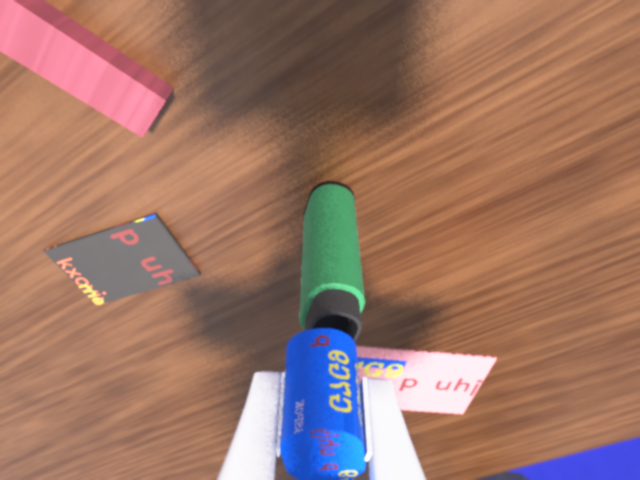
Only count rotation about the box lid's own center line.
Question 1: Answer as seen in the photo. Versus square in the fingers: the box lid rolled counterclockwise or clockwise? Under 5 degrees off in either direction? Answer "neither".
counterclockwise
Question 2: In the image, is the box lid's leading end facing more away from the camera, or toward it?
away
